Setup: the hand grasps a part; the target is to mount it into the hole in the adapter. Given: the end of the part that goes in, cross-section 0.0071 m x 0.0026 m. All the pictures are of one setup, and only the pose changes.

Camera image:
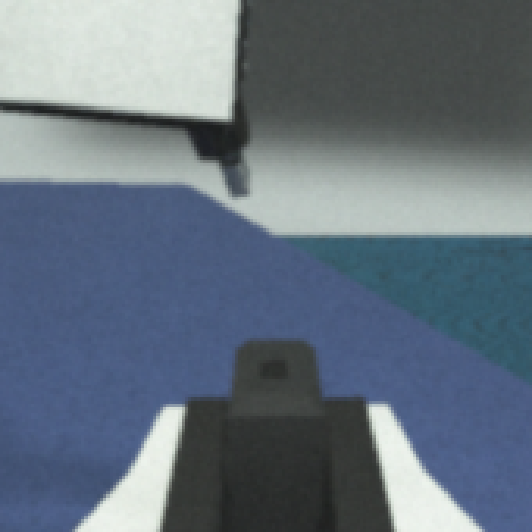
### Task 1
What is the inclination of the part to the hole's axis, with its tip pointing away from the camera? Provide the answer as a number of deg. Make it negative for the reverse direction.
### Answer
+19
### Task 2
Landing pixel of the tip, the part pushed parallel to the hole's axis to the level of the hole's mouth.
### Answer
(244, 352)
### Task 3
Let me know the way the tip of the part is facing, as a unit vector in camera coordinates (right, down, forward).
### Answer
[0.28, 0.72, 0.63]

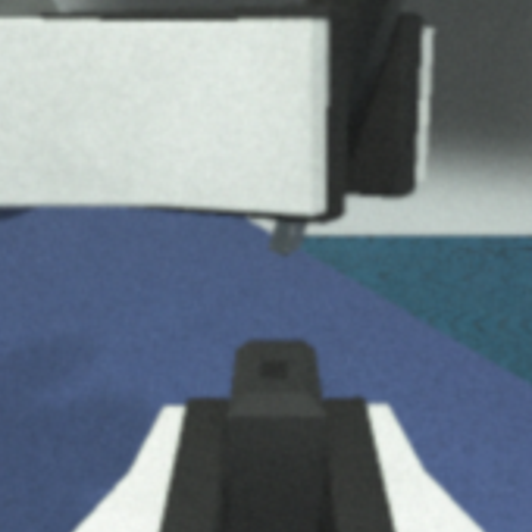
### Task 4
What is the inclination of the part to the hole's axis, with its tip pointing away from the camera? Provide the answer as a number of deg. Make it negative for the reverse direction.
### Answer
+2
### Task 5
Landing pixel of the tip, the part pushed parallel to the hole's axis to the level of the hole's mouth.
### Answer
(284, 364)
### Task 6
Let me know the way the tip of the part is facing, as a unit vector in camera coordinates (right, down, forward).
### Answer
[-0.27, 0.88, 0.39]

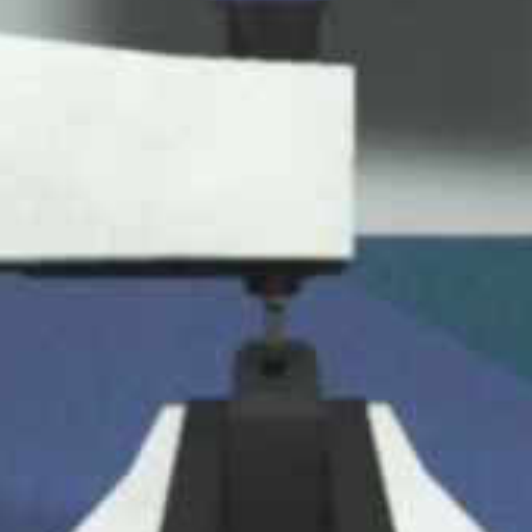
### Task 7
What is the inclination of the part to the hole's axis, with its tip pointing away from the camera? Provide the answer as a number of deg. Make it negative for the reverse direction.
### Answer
0
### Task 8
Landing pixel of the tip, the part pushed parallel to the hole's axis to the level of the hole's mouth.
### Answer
(273, 369)
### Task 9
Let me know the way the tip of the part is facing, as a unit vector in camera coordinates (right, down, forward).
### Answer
[0.00, 0.93, 0.38]

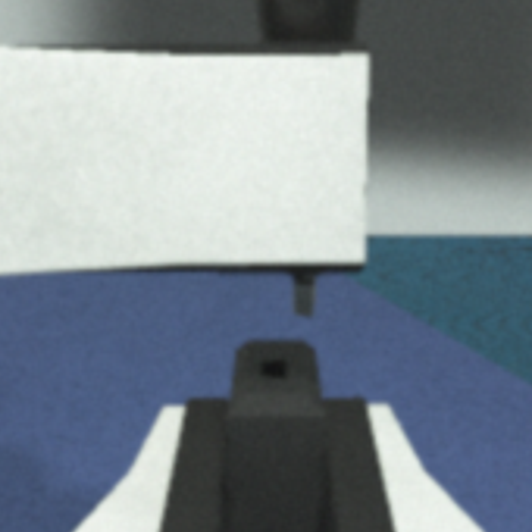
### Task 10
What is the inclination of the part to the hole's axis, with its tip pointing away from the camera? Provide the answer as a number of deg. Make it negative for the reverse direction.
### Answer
+13
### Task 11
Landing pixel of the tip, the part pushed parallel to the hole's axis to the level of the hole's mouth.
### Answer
(304, 368)
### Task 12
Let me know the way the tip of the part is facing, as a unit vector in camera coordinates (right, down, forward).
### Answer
[0.00, 0.82, 0.57]

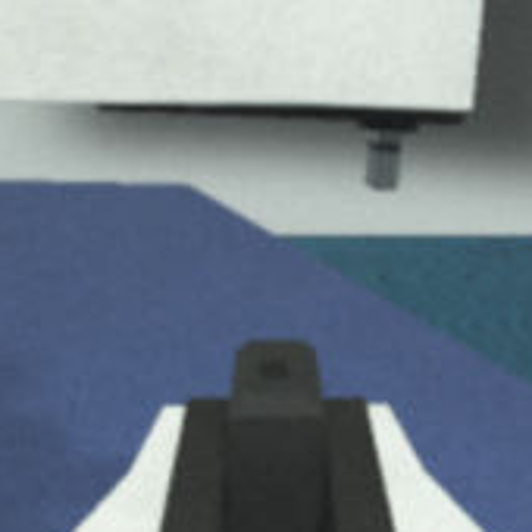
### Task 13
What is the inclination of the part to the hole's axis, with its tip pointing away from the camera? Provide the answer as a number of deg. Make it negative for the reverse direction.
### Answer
-2
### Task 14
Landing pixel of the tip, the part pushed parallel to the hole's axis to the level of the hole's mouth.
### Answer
(373, 369)
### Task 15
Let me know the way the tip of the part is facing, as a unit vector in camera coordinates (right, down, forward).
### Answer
[-0.04, 0.94, 0.35]

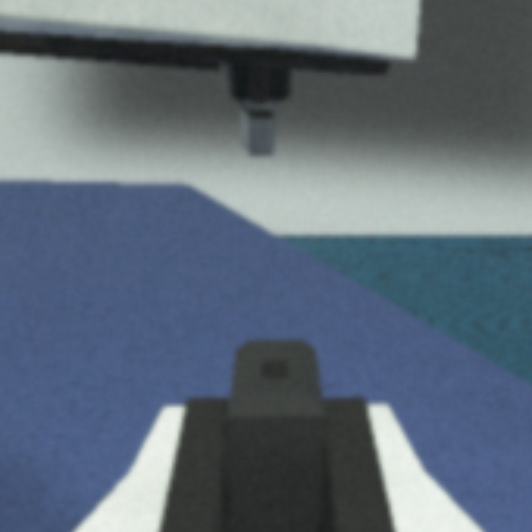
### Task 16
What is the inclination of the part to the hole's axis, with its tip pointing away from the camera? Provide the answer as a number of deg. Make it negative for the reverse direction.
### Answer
+10
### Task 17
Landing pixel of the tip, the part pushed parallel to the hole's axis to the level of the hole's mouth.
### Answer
(259, 368)
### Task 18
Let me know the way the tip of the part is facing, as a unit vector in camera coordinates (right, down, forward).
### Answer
[-0.01, 0.85, 0.53]
